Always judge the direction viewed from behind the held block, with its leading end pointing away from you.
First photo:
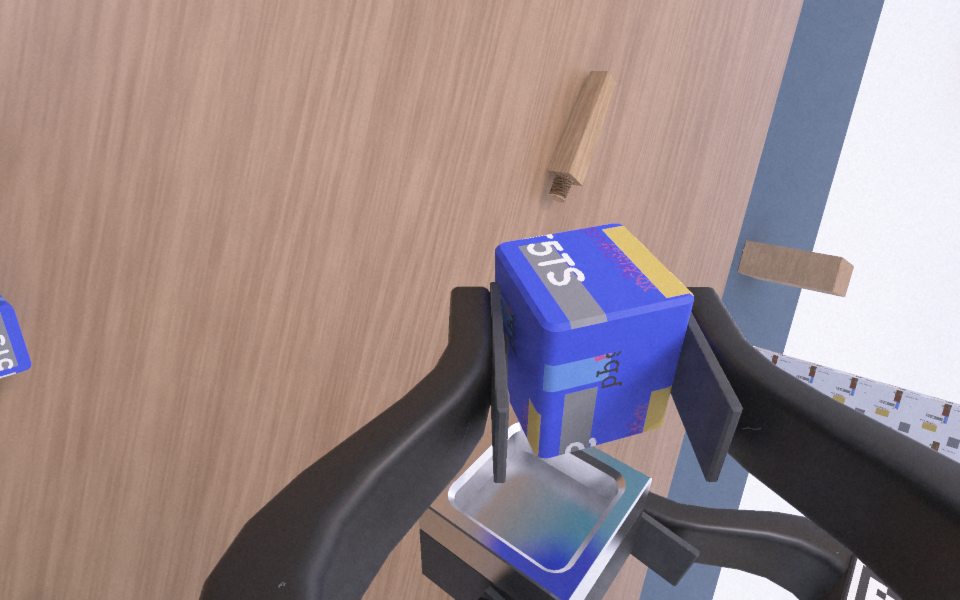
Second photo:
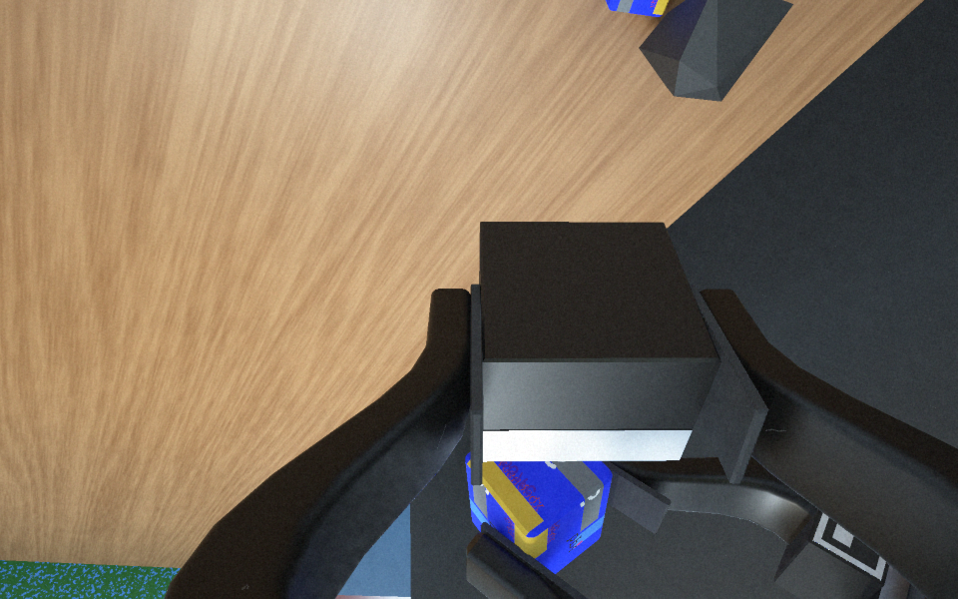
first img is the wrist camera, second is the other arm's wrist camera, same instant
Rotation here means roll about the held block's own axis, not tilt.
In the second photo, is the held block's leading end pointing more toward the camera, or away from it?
toward
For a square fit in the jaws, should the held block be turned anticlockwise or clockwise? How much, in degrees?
clockwise, 17 degrees
